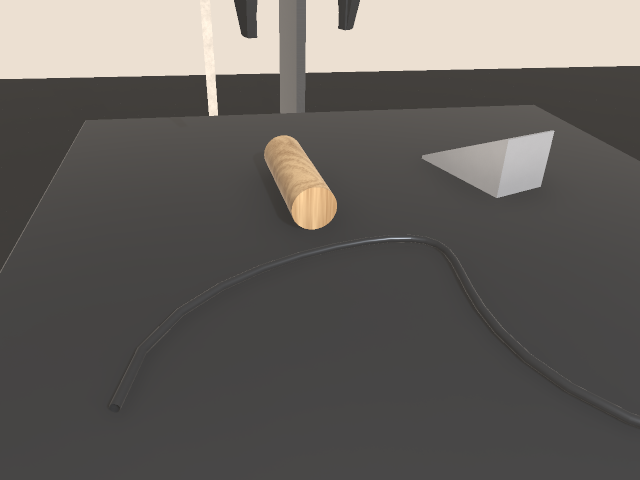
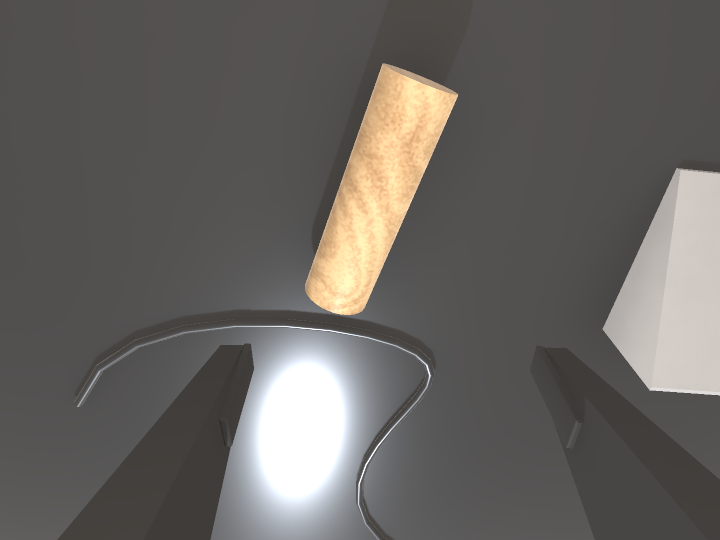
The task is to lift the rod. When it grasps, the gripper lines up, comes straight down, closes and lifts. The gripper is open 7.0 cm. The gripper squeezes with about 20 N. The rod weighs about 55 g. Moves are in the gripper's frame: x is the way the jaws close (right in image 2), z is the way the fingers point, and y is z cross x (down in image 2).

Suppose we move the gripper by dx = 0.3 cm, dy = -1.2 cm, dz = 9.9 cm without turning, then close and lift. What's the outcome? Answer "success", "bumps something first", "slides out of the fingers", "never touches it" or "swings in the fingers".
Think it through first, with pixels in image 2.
Open fingertips: (303, 179) and (467, 181)
Their height above the table: 2.5 cm
Way in: clear.
The fingers overlap it by 0.8 cm from their tips.
They meet a corner or a slope.
That's too steep for friction to hold.
Answer: slides out of the fingers
